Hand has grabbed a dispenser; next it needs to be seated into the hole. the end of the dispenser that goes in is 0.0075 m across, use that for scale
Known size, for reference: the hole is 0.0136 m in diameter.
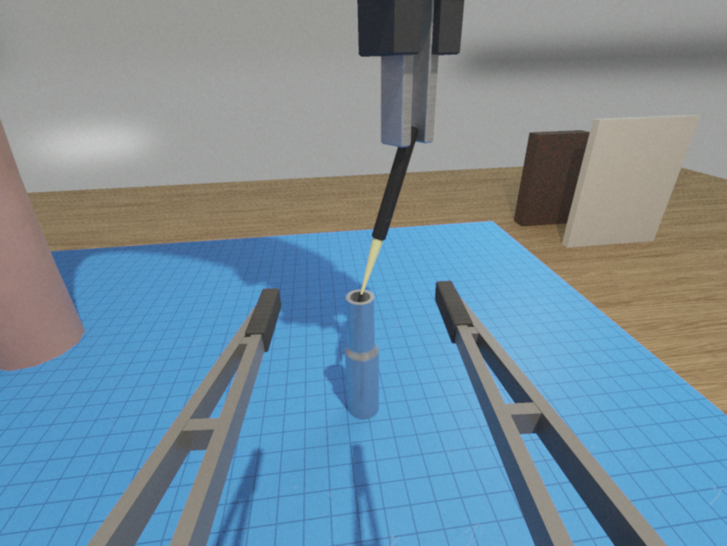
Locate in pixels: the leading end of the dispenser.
[361, 293]
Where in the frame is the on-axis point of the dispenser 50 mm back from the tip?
[383, 221]
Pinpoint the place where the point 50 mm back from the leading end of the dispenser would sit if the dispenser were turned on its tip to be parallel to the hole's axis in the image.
[359, 222]
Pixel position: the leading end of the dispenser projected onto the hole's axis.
[360, 294]
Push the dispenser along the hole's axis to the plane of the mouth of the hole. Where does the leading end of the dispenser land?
[361, 295]
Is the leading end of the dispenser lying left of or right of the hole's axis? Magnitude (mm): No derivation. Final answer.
Right, 1 mm
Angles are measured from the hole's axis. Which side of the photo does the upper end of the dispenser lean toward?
The right.
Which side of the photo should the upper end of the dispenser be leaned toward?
The left.
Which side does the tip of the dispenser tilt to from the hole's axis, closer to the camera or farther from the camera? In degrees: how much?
Closer, 13.2°
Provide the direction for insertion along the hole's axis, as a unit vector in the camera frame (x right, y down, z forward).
[0.02, 0.88, 0.48]
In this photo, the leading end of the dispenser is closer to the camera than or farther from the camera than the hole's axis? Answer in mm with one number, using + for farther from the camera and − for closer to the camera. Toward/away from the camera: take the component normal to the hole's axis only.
1
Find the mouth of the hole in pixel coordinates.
[360, 296]
